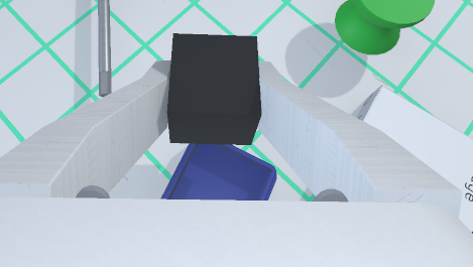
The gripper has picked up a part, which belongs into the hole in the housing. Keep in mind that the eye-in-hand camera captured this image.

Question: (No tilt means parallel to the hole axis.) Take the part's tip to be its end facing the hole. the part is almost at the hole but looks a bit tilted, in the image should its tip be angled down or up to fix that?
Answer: its tip should be angled up.
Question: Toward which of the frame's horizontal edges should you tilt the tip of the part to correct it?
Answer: Toward the top edge
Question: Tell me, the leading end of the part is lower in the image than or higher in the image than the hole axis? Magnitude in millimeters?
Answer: 25 mm higher
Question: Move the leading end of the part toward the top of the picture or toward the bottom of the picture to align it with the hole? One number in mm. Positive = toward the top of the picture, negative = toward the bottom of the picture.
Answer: -25
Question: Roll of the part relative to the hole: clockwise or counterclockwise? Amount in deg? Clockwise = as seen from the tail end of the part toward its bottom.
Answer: 25 degrees counterclockwise
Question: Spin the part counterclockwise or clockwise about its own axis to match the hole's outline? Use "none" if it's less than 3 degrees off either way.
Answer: Clockwise
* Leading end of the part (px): [211, 106]
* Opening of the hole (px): [219, 189]
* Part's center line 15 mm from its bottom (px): [213, 86]
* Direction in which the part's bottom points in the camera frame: [-0.05, 0.58, 0.81]
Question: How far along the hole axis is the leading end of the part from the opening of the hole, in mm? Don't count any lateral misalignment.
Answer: Hard to tell when looking along the axis: roughly 7 to 25 mm. A side view would help.
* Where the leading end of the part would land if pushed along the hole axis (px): [209, 120]
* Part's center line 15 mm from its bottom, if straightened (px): [212, 92]
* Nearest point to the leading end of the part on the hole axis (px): [221, 182]
